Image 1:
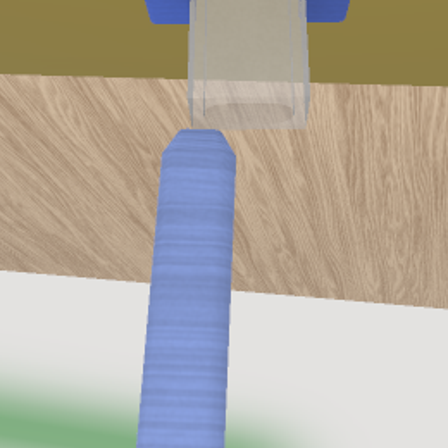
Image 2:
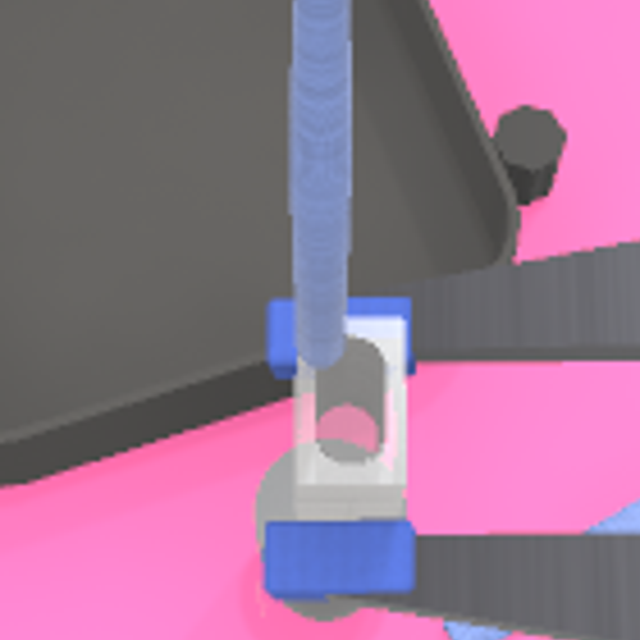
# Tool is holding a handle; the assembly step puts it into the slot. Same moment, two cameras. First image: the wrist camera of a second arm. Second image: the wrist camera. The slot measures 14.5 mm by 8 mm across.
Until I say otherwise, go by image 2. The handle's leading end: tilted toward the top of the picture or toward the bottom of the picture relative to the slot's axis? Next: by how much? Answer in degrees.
2 degrees down
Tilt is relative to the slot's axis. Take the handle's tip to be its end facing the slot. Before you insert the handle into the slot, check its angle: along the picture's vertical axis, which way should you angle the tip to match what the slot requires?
Up
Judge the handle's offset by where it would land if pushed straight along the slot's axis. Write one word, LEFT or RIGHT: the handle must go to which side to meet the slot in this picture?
RIGHT
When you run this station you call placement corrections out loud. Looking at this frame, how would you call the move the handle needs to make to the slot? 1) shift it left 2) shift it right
2
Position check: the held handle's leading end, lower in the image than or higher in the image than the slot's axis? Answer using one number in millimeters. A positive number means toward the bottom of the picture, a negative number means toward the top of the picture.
-7.9
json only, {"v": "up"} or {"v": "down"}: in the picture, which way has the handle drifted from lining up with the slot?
{"v": "up"}
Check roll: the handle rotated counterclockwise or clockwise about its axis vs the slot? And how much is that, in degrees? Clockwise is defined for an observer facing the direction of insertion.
0 degrees
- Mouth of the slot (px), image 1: x=248, y=114
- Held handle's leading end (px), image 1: x=200, y=133
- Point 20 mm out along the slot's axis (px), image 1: x=250, y=237
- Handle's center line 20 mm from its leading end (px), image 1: x=192, y=255
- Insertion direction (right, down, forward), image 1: [-0.01, -0.88, 0.48]
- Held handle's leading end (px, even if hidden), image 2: x=320, y=326
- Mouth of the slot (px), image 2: x=350, y=399
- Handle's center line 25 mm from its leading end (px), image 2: x=320, y=253
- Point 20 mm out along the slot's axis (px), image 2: x=353, y=356
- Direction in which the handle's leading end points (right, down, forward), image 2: [0.01, 0.41, 0.91]
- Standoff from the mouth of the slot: 1.7 mm
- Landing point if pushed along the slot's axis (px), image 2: x=320, y=330
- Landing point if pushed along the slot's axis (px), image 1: x=200, y=123
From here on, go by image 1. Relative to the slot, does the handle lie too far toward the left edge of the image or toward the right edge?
It lies too far toward the left edge.
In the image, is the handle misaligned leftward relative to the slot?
Yes
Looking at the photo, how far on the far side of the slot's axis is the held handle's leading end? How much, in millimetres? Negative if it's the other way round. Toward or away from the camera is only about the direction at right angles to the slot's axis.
3.7
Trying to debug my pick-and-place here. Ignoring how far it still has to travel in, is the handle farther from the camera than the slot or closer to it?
Farther
